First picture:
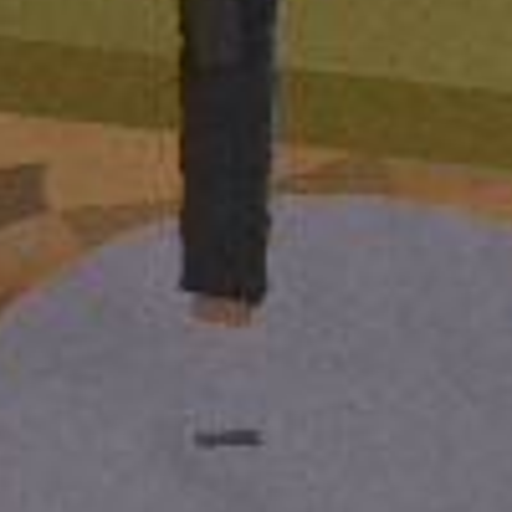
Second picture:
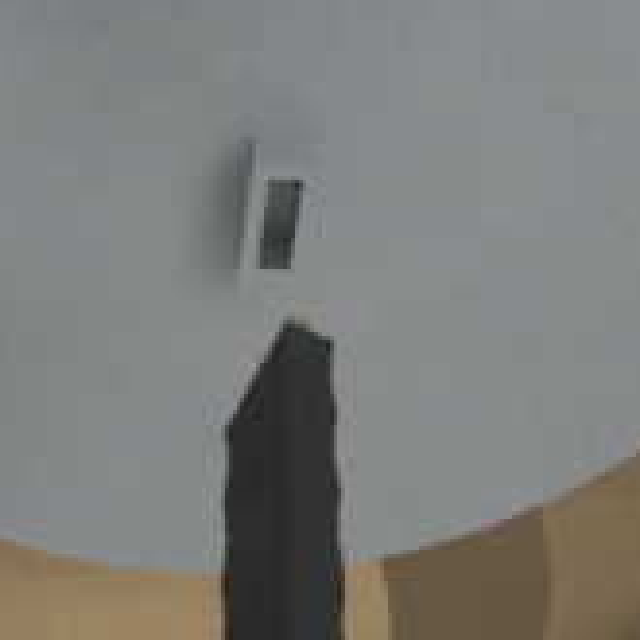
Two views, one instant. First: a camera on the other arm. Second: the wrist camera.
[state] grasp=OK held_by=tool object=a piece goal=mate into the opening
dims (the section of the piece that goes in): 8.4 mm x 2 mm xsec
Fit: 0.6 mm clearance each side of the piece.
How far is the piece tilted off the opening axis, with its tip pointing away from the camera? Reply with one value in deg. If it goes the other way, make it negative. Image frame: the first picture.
-4
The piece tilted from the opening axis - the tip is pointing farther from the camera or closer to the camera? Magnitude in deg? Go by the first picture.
Closer, 4 degrees
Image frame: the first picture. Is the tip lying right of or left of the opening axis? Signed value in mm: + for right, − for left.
1
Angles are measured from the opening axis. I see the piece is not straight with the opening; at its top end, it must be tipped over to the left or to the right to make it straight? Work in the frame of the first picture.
It must be tipped to the left.
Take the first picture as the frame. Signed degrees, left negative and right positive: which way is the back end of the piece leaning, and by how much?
+4°
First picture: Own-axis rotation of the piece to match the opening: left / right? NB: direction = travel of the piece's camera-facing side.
Right
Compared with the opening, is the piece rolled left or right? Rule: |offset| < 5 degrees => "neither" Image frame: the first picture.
Left
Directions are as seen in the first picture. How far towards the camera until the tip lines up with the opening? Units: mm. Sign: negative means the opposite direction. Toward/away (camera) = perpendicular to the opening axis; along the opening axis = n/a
2
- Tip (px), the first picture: (223, 319)
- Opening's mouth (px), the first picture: (227, 438)
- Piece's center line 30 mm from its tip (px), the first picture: (226, 129)
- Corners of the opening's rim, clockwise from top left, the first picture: (195, 433), (259, 429), (260, 444), (195, 447)
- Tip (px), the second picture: (277, 354)
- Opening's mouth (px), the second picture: (279, 225)
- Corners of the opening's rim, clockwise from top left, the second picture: (268, 178), (303, 180), (289, 270), (256, 268)
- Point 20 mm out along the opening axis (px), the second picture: (296, 350)
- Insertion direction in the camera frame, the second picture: [-0.01, -0.67, 0.74]
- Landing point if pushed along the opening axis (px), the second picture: (260, 218)
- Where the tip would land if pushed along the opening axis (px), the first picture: (231, 430)
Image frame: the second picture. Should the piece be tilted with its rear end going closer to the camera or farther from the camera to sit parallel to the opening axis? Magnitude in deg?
Farther, 5 degrees
